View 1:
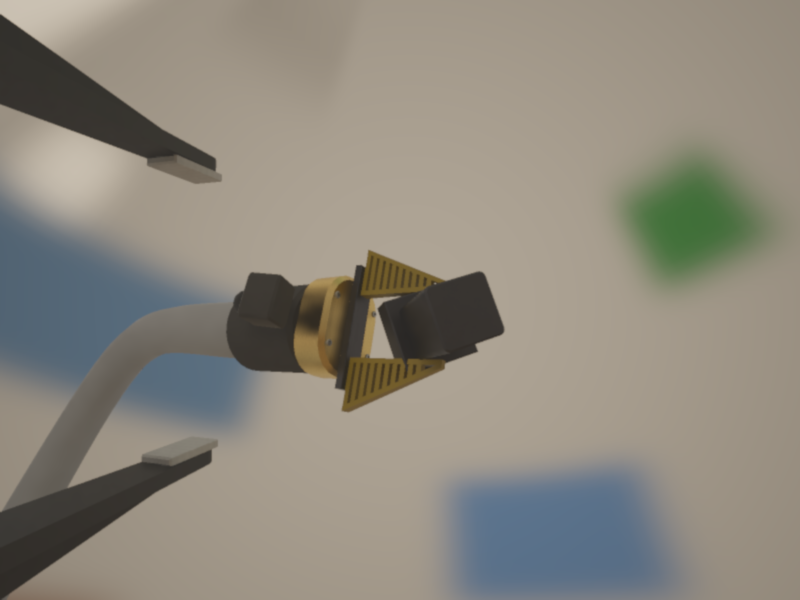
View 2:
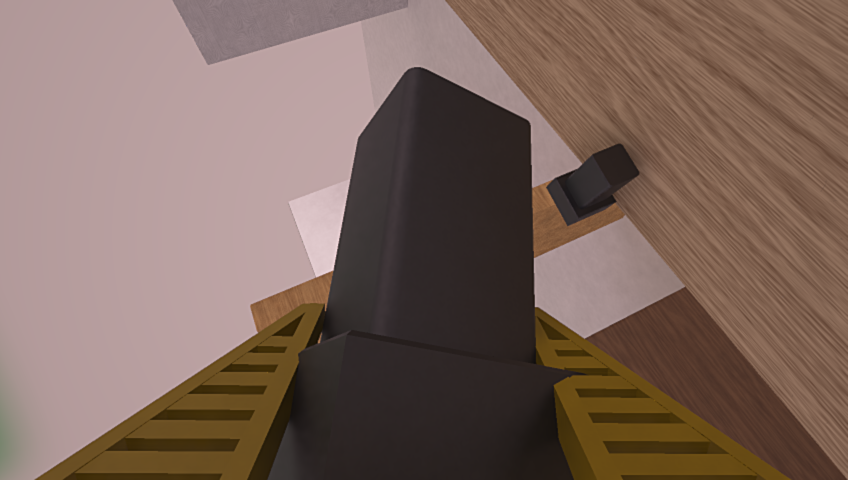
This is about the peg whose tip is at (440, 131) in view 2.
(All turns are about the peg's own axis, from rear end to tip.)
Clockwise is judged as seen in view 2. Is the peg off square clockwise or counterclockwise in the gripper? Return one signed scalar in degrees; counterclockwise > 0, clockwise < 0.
-28
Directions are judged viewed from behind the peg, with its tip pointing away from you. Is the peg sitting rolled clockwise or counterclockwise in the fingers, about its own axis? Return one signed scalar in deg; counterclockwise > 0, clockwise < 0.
-28
